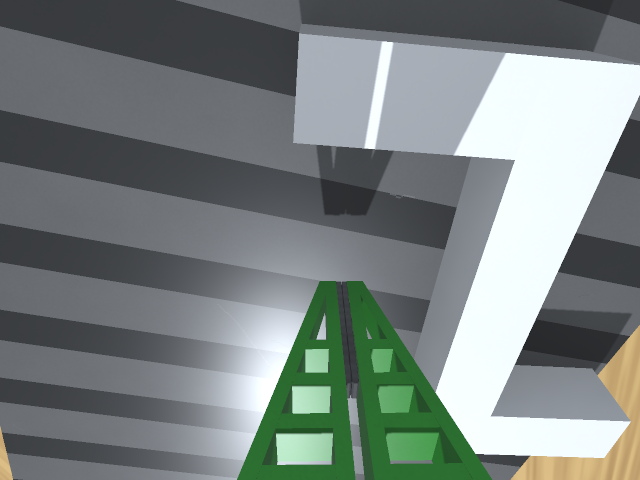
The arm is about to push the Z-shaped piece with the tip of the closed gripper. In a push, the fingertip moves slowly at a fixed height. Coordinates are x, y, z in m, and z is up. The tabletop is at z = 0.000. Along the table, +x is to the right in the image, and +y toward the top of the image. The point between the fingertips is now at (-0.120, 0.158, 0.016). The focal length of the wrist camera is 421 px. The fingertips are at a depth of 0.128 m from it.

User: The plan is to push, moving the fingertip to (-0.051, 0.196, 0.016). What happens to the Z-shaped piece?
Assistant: It slides, and turns clockwise by about 25° (seen from above).

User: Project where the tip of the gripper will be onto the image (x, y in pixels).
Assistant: (609, 169)

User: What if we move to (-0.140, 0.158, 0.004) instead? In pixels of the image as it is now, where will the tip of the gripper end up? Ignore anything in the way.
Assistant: (277, 267)

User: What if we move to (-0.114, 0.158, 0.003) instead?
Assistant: (357, 264)
